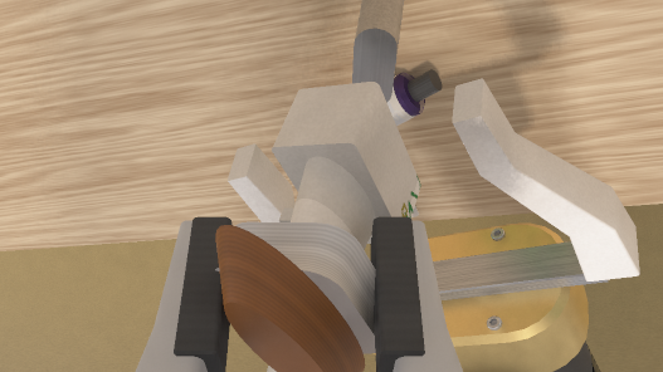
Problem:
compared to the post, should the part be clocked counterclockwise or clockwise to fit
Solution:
clockwise
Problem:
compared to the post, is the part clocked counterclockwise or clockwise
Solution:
counterclockwise
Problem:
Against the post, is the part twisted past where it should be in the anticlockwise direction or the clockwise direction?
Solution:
anticlockwise
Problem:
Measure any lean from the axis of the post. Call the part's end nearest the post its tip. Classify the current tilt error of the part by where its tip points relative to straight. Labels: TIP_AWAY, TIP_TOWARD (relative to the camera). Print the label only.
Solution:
TIP_TOWARD
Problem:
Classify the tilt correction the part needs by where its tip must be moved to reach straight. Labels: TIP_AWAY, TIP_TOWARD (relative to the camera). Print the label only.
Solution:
TIP_AWAY
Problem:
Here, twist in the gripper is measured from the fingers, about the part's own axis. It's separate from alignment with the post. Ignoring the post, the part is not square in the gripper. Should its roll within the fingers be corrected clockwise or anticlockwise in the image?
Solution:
Clockwise
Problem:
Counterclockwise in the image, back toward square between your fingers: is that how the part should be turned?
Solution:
No
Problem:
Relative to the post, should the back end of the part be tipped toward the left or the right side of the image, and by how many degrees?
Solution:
Toward the right side, 9 degrees
